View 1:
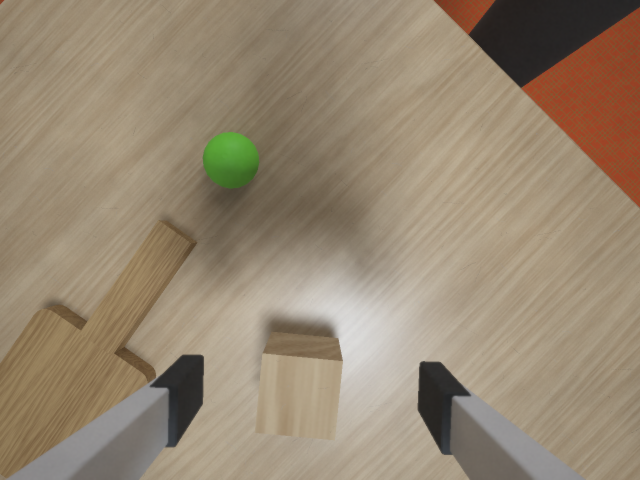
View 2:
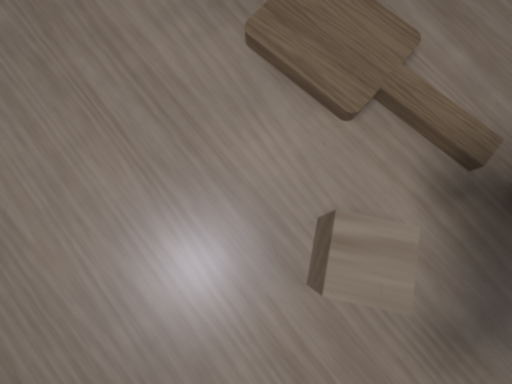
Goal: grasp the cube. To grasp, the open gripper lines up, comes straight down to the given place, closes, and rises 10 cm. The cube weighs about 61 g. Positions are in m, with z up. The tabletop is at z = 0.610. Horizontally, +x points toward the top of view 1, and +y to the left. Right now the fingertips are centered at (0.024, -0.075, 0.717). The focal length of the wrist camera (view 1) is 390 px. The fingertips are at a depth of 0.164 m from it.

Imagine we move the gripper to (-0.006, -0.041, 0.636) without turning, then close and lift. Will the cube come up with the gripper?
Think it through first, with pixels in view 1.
Open fingertips: (187, 377) and (330, 381)
Their height above the table: 0.026 m
Way in: a finger hits the cube at (337, 413).
Answer: No.

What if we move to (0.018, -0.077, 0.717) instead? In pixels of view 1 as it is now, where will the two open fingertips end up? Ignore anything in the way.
(208, 396) and (422, 402)

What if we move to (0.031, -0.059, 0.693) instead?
(184, 348) and (371, 353)
